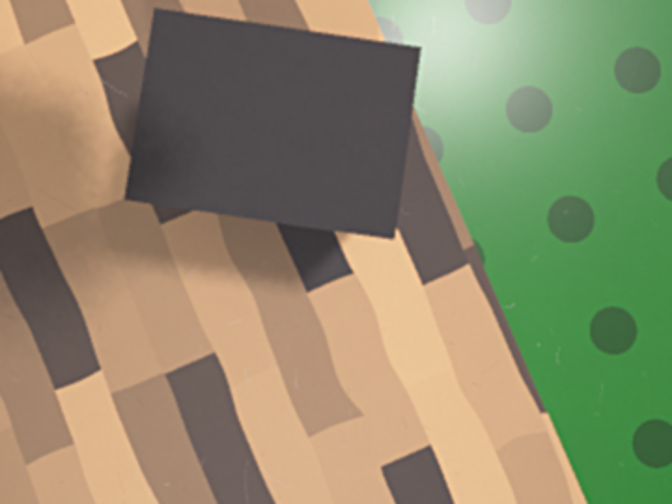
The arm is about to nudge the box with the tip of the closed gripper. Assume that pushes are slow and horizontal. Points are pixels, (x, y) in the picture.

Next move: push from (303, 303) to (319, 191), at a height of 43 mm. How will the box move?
It slides, and turns counterclockwise by about 10° (seen from above).
